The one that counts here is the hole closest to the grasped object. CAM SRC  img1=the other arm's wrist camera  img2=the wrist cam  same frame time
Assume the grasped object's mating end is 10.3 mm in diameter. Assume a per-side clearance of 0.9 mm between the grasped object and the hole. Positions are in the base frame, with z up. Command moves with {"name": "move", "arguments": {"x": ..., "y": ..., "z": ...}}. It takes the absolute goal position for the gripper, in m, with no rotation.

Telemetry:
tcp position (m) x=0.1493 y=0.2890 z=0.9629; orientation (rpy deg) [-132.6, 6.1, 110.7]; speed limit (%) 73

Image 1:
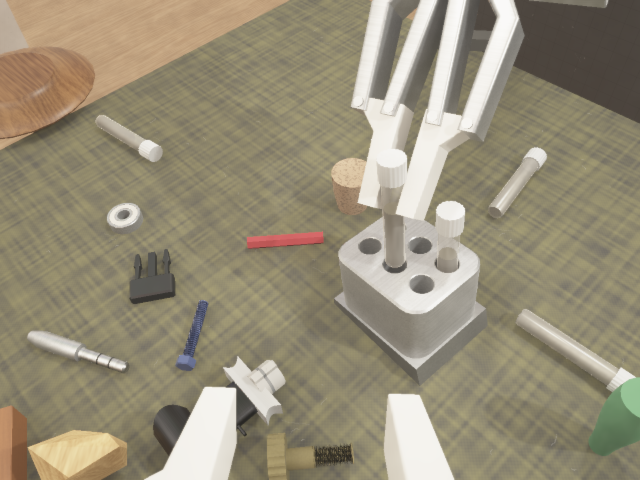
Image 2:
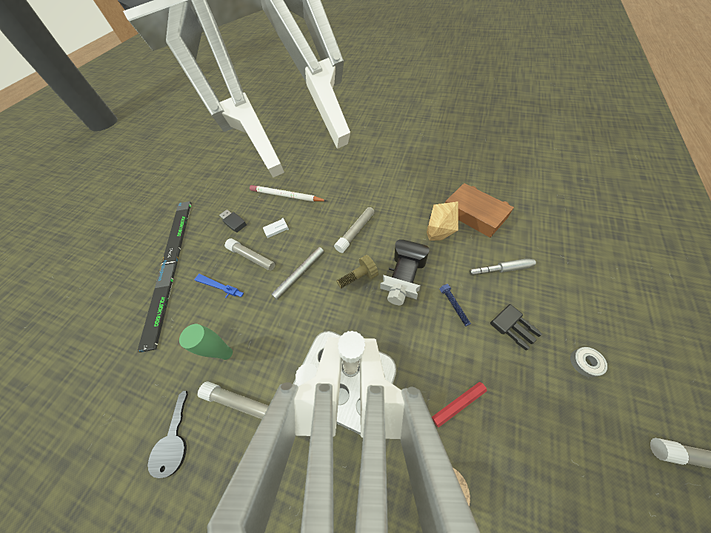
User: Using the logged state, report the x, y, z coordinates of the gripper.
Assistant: x=0.1493 y=0.2890 z=0.9629
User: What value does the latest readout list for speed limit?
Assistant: 73%
